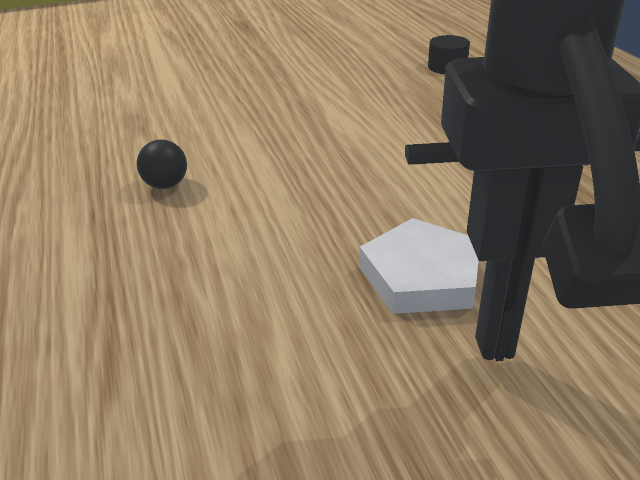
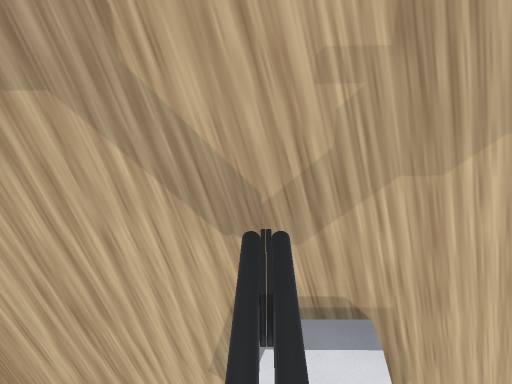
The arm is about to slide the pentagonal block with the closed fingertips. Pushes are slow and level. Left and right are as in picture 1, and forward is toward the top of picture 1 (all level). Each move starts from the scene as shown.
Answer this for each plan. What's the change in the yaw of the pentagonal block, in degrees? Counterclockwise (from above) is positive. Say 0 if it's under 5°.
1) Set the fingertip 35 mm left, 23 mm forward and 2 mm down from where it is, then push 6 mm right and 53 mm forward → 0
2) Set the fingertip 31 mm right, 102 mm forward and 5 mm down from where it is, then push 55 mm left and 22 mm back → 0
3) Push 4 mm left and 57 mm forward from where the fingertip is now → 15
